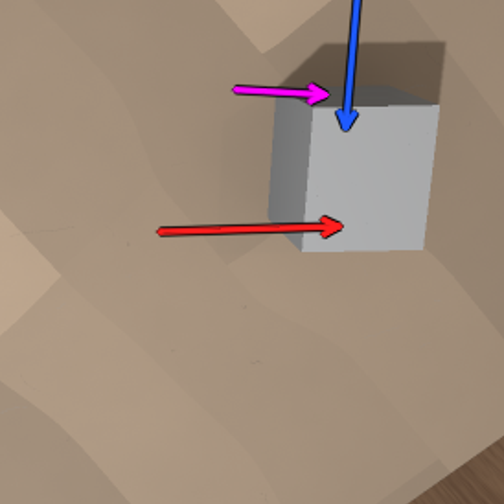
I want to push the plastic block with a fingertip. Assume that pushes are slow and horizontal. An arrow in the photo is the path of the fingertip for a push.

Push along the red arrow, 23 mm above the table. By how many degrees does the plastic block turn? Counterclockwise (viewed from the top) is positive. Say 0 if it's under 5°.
30
